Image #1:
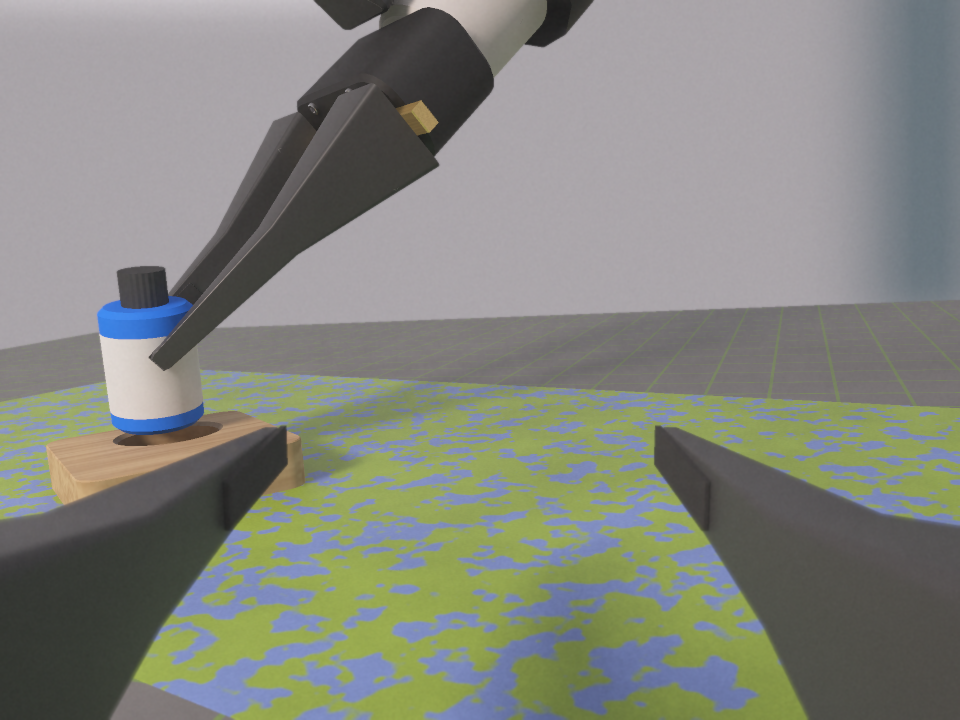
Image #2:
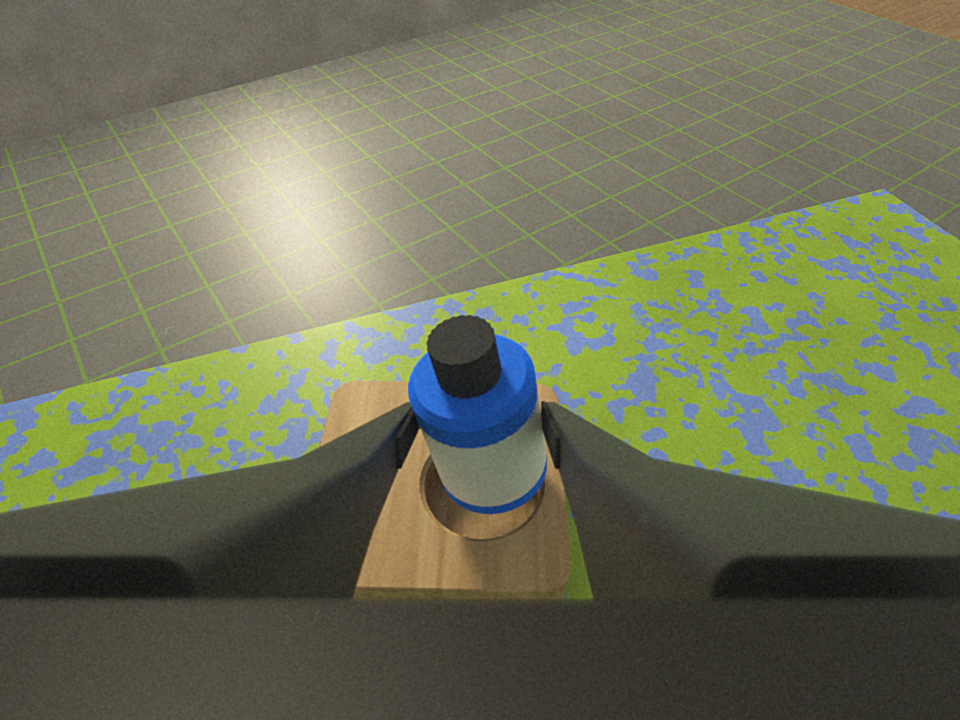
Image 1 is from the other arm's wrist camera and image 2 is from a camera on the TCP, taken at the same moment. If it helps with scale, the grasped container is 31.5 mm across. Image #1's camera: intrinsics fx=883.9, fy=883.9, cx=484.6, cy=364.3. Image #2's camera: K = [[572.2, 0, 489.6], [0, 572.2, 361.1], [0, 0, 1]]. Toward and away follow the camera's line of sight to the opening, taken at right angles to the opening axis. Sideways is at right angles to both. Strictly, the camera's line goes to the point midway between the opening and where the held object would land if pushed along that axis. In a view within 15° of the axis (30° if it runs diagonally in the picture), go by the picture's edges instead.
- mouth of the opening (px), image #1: x=168, y=433
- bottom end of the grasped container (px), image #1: x=159, y=421
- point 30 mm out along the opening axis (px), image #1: x=158, y=350
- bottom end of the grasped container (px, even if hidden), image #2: x=494, y=468
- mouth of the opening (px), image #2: x=482, y=481
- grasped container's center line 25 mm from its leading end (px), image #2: x=481, y=418
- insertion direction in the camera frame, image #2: [0.00, 0.65, 0.76]
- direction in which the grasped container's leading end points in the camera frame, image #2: [0.15, 0.67, 0.73]
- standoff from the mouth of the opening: 4.1 mm
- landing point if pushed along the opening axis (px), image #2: x=494, y=475
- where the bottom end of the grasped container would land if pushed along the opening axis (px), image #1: x=160, y=432
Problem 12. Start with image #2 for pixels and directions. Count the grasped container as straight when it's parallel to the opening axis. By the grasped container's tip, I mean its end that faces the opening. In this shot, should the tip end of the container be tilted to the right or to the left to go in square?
It should be tilted to the left.
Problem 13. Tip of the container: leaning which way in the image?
Right
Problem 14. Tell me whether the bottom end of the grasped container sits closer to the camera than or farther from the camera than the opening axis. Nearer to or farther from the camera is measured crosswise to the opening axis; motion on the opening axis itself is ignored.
farther
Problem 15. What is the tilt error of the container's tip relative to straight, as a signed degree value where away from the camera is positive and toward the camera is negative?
-2°
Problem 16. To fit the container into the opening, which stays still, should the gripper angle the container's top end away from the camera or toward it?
Angle the top end 2 degrees toward the camera.
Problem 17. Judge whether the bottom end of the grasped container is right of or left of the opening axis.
right
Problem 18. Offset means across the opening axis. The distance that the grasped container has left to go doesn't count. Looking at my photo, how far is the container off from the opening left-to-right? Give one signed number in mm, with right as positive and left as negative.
+3.7 mm
